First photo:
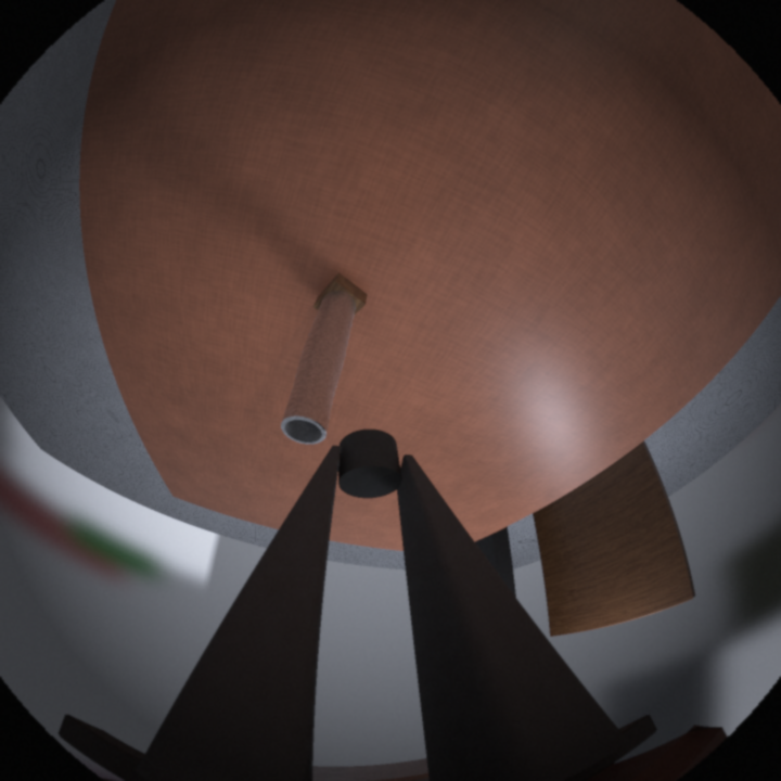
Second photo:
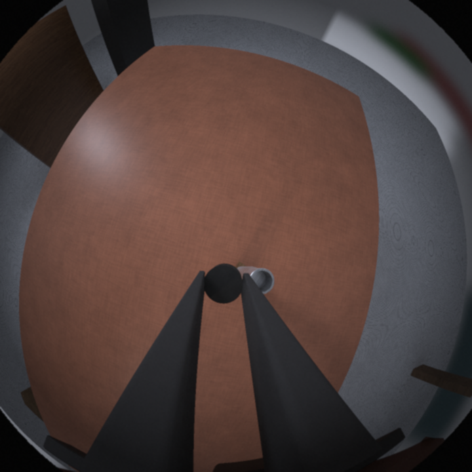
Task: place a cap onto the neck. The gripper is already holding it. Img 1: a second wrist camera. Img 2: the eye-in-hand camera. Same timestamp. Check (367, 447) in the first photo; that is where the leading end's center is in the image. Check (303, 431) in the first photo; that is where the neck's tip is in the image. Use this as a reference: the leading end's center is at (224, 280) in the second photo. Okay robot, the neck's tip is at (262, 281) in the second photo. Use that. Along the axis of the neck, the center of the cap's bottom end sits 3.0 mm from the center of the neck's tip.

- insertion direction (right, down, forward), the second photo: [-0.11, 0.16, 0.98]

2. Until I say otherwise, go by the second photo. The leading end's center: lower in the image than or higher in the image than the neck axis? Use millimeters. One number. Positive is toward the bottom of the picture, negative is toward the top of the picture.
-1.5

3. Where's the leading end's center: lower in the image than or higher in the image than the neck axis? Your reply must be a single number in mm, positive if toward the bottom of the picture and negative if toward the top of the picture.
-1.5
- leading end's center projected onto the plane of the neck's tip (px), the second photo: (224, 279)

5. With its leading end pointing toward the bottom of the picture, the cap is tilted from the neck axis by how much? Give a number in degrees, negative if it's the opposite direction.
-5.3

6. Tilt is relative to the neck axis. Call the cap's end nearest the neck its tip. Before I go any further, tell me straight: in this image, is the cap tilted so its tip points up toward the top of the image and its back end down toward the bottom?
Yes

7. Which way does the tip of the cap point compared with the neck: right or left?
Right

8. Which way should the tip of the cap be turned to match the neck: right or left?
Left
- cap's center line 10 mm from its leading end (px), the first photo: (369, 466)
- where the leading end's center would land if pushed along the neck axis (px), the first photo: (368, 441)
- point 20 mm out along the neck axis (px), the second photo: (269, 283)
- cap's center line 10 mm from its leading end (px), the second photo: (223, 282)

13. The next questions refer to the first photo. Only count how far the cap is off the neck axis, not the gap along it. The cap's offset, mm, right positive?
28.4 mm

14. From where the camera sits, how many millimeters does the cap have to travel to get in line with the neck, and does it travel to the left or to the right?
28.4 mm, to the left

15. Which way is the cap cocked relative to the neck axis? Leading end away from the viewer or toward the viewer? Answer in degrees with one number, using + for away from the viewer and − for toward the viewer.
5.9

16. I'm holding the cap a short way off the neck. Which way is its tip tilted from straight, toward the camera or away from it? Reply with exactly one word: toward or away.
away
